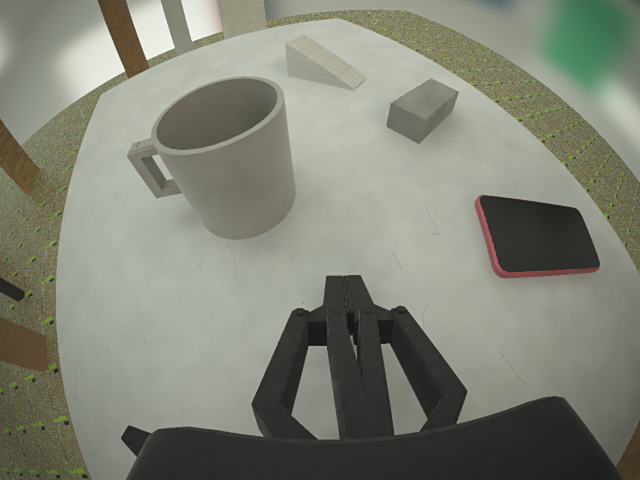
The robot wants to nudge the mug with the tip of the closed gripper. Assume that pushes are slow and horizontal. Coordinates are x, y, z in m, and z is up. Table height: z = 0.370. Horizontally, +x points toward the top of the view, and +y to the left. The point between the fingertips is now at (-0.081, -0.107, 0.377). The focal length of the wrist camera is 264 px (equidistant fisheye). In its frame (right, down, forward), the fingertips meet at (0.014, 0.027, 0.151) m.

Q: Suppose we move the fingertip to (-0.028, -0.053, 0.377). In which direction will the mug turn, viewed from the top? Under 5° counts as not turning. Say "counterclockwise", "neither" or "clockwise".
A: neither

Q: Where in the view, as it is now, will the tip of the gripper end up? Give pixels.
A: (261, 212)

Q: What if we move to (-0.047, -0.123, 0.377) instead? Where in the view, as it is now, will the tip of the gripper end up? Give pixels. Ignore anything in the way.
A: (365, 235)

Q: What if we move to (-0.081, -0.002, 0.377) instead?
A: (177, 281)

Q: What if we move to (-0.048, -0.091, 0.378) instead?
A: (314, 236)

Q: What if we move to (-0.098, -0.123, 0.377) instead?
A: (371, 314)
